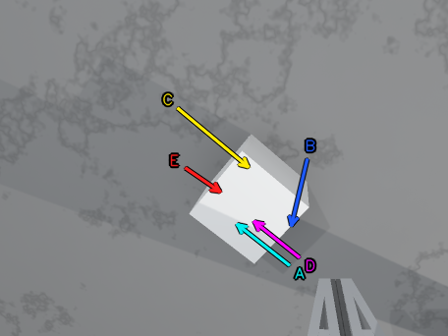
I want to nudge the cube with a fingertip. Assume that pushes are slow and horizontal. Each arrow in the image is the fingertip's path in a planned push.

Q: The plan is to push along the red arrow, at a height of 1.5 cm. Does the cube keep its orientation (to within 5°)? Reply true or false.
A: false
